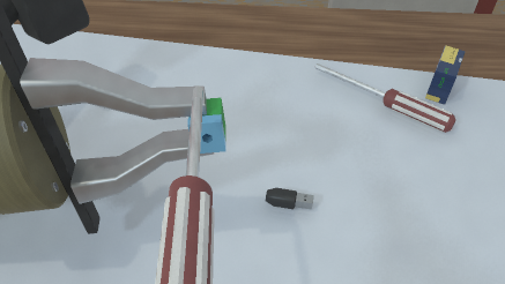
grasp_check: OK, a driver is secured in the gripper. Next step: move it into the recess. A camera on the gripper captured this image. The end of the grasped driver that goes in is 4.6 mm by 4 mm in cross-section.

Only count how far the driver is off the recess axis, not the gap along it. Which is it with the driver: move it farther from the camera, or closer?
Move it farther from the camera, 26 mm.
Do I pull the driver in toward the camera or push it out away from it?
Push it out away from the camera, 26 mm.
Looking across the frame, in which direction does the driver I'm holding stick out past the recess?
To the left.
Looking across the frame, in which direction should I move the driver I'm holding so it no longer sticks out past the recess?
To the right.
